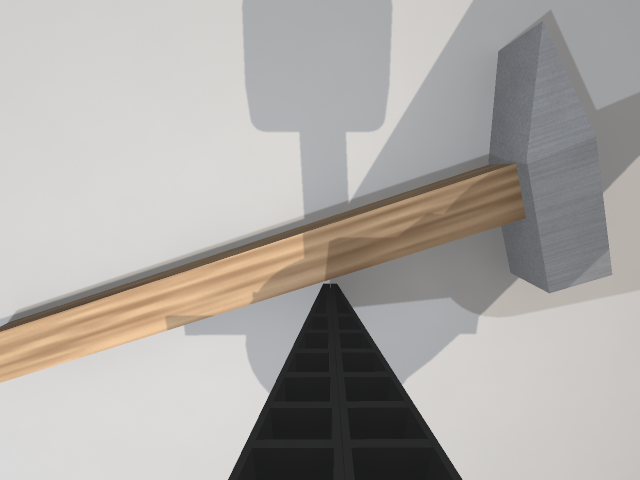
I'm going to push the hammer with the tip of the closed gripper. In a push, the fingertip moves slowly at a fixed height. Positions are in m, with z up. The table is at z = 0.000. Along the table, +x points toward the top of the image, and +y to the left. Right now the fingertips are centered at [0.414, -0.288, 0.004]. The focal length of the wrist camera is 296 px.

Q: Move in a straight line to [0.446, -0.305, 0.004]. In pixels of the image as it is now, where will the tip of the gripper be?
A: [369, 230]

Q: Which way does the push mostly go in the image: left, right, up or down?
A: up

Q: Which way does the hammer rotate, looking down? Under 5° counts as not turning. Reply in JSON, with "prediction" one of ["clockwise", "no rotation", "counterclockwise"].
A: {"prediction": "clockwise"}

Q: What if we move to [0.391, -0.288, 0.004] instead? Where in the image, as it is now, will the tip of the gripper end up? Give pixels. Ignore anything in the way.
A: [329, 343]

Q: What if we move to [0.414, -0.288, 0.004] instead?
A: [329, 298]

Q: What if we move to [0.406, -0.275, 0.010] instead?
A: [302, 321]

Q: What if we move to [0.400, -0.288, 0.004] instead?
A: [329, 325]
